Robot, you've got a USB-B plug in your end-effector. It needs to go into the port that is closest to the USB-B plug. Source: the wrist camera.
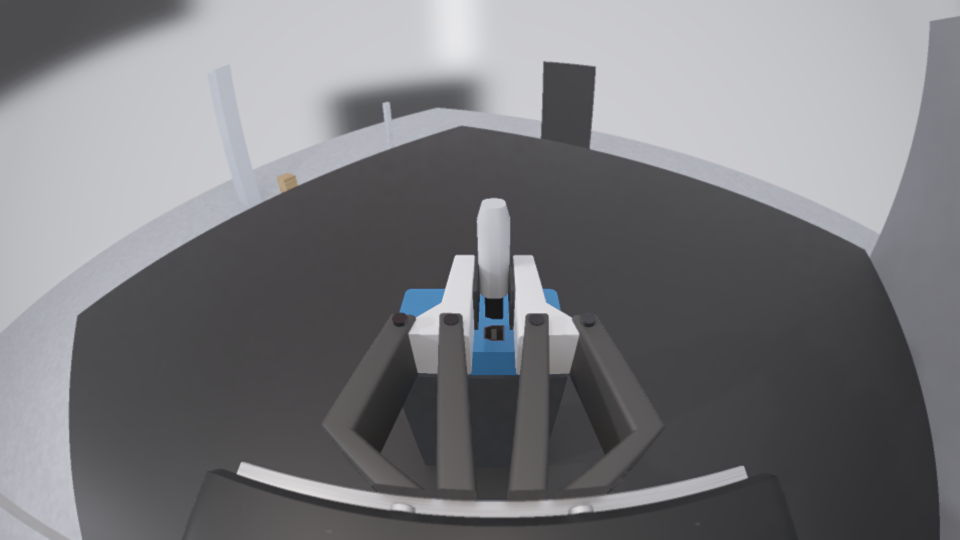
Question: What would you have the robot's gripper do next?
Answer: It's lined up and straight, so slide it straight in.
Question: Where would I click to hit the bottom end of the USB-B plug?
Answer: (494, 312)
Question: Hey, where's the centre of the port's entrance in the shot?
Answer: (494, 332)
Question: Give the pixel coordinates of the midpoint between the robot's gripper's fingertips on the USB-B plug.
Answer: (494, 275)
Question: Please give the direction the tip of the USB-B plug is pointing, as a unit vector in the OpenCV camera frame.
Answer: [0.03, 0.81, 0.59]
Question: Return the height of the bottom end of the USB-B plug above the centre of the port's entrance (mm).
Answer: 11.8 mm
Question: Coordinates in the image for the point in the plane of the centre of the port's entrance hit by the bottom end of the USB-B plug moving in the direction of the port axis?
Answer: (494, 332)
